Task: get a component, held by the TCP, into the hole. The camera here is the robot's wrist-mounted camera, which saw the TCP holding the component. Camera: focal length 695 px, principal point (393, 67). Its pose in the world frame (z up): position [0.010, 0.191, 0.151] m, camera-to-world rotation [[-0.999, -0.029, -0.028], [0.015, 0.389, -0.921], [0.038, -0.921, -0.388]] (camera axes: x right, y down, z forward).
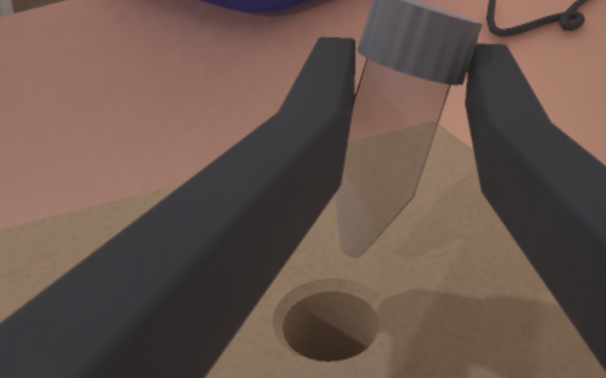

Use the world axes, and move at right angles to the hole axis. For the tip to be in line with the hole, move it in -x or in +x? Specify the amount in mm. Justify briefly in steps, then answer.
Move right ≈ -3.0 mm, along [-1.00, -0.05, 0.00]
Move away from the camera ≈ -4.7 mm, along [0.05, -1.00, 0.00]
x: -3.0 × -1.0 + -4.7 × 0.05 = 2.8 mm
Answer: +x, 2.8 mm
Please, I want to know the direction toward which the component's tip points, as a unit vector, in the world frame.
[0.26, 0.23, -0.94]
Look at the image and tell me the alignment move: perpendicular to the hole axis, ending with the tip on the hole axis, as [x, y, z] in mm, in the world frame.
[2.8, 4.8, 0.0]
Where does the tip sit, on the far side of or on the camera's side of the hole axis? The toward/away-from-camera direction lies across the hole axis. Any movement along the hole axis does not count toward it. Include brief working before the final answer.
Tip at (351, 252), hole at (331, 316)
Gap along the axis ≈ 8.5 mm
Pushed straight in, it lands at (350, 295)
Its miss has a component of 20.9 px away from the camera
Scale that way ≈ 4.45 px/mm
Offset = 20.9 / 4.45 = 4.7 mm
Answer: Far side
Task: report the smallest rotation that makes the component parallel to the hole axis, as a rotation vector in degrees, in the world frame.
[-13, 15, 0]
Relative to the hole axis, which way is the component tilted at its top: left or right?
Right
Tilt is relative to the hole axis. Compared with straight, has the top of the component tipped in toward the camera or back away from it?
It has tipped 13 degrees back away from the camera.
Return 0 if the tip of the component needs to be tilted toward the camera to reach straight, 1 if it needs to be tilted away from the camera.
1
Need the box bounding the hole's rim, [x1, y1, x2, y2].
[282, 284, 378, 353]
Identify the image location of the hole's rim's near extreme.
(330, 353)
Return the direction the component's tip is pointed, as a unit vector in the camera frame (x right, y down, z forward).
[-0.30, 0.94, 0.15]
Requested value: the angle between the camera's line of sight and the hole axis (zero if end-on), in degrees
47 degrees
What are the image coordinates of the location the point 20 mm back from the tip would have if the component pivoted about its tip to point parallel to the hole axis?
(353, 140)
